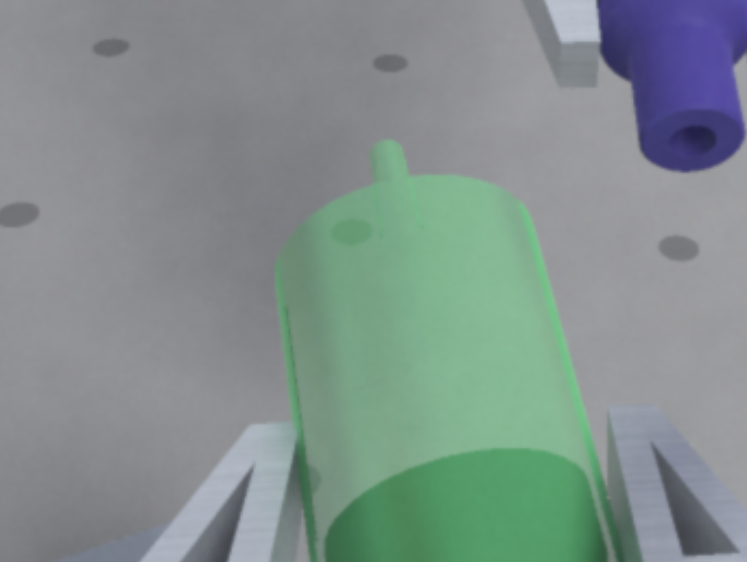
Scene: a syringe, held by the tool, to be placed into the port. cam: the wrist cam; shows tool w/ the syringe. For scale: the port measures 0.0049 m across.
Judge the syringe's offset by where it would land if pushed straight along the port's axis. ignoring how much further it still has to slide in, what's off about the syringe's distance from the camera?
it's too close
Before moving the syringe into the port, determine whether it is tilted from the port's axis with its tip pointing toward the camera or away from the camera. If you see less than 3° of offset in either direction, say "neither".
neither
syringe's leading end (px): (385, 150)
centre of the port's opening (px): (692, 141)
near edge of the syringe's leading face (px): (383, 140)
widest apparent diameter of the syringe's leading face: 32 px
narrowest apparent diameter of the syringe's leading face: 20 px
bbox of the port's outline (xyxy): [668, 125, 717, 156]
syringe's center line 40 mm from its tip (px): (462, 536)
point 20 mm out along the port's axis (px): (720, 313)
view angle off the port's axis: 52°
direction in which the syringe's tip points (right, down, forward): [-0.26, -0.68, 0.68]
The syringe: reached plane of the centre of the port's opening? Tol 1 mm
yes
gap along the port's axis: 1 mm
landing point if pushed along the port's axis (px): (385, 145)
